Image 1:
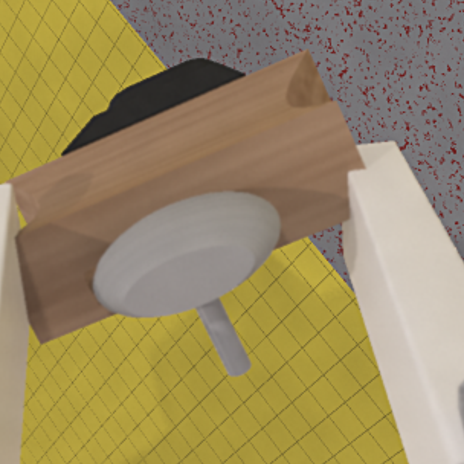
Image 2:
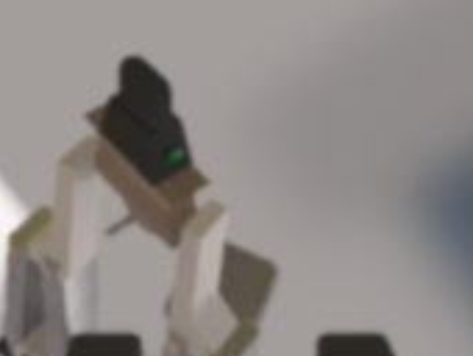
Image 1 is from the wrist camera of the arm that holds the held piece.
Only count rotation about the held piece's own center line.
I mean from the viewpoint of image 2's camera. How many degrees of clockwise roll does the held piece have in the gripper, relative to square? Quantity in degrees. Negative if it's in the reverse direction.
18

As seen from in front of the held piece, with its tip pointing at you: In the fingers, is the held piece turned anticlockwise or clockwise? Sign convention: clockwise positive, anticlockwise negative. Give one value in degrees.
18

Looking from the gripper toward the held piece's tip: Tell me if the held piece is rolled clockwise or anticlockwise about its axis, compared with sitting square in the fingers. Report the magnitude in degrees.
18 degrees anticlockwise
